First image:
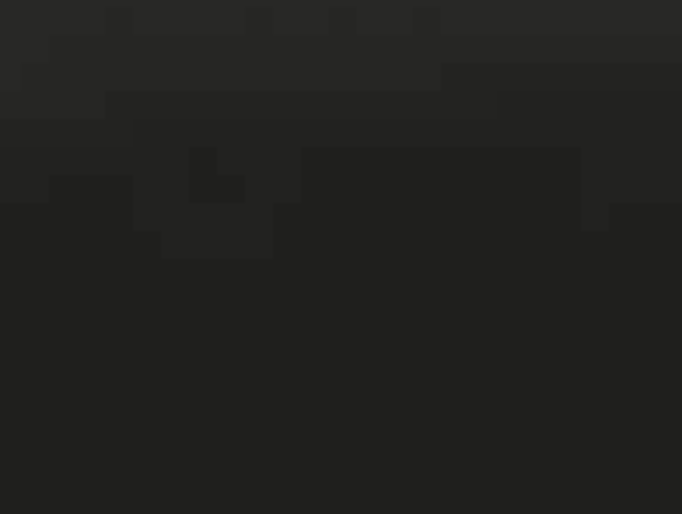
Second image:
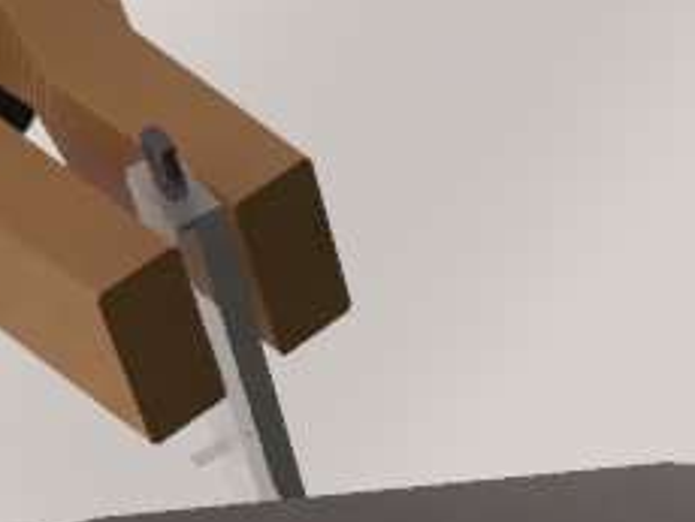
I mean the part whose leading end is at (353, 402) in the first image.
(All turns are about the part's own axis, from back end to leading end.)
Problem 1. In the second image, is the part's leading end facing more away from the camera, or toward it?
Toward

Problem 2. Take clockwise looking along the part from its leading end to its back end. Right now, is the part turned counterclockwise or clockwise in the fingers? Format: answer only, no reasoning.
Clockwise

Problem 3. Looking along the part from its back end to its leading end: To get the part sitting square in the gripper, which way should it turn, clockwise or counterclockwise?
Clockwise

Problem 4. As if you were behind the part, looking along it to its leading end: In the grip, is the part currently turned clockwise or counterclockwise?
Counterclockwise

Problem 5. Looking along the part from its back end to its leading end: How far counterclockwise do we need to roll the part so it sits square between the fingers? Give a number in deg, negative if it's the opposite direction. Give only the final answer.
-9.5
